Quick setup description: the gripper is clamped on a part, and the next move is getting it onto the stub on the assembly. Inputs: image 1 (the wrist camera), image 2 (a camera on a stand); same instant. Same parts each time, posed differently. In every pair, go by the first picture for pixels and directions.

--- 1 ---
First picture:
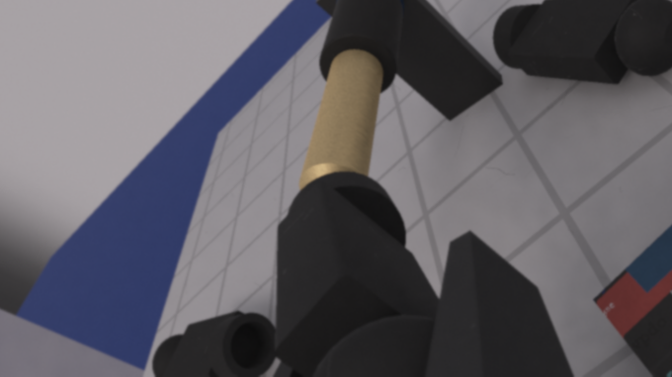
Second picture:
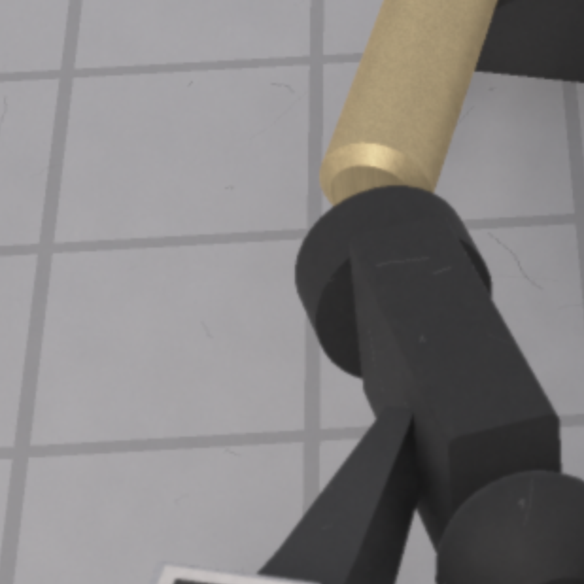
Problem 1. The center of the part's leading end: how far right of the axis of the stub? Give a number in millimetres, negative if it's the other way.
3.4
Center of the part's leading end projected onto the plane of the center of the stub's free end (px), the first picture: (347, 191)
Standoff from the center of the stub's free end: 9.3 mm

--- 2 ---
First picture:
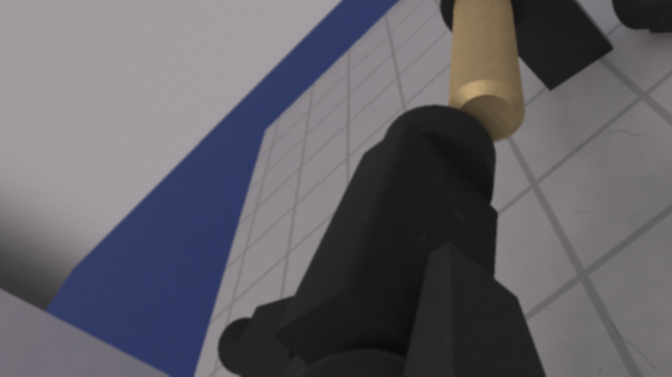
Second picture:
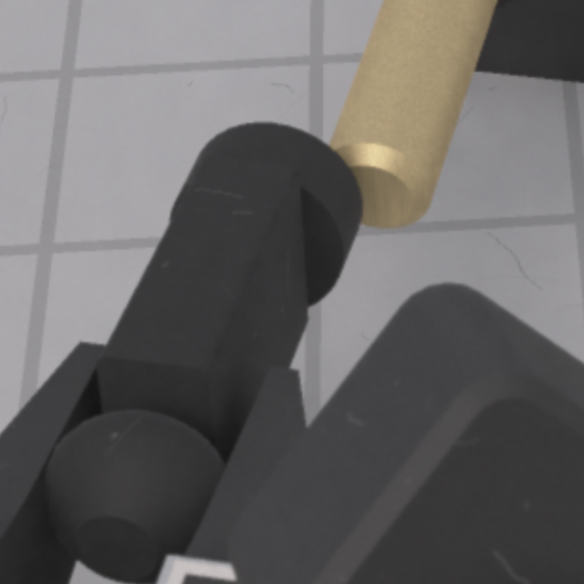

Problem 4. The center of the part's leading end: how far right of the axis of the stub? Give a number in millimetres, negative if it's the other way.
-9.1
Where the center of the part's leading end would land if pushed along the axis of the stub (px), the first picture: (439, 149)
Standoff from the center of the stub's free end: 1.8 mm

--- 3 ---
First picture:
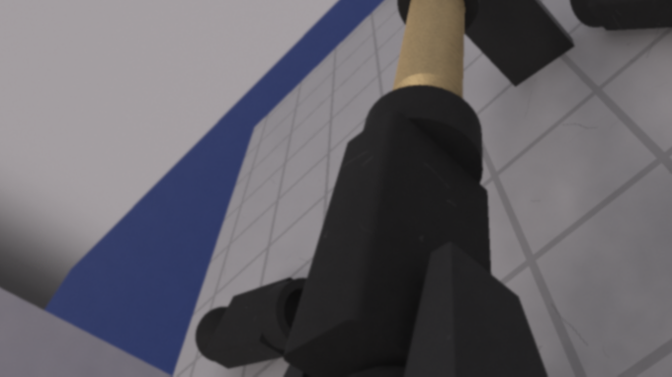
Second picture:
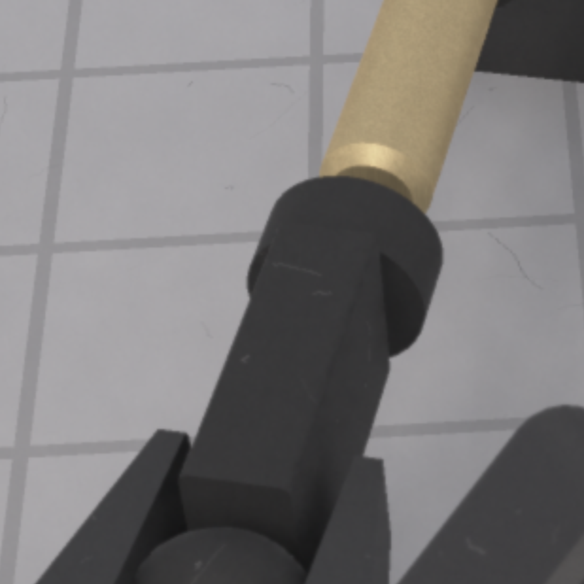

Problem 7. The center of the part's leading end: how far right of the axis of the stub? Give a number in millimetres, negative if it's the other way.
0.0
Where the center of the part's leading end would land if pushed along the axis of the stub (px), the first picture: (425, 109)
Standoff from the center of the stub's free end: 8.1 mm

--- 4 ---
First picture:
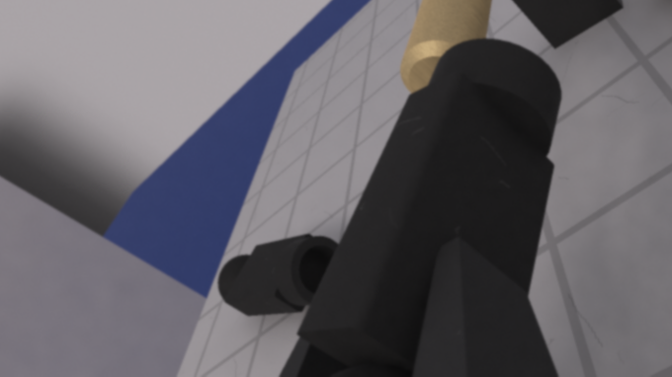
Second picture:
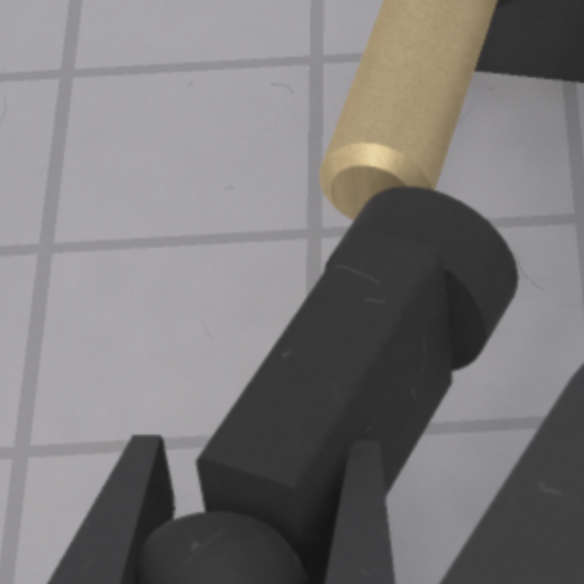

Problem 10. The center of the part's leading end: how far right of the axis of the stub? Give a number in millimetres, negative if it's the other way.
10.6
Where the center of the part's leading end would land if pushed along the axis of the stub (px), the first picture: (497, 79)
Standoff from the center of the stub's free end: 2.4 mm
